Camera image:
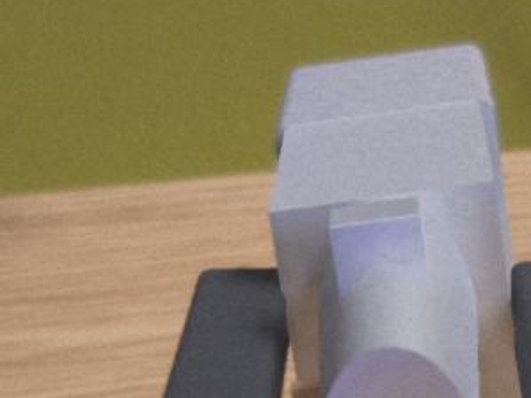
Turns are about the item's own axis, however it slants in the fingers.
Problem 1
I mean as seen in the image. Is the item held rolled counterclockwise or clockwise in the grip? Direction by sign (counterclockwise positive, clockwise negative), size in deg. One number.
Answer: 7
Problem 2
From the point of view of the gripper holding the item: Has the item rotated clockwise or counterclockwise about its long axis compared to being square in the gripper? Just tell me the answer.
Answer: counterclockwise
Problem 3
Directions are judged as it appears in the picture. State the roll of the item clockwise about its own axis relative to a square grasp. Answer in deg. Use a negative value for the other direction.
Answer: -7
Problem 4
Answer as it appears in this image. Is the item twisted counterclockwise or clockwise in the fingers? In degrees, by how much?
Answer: counterclockwise, 7 degrees
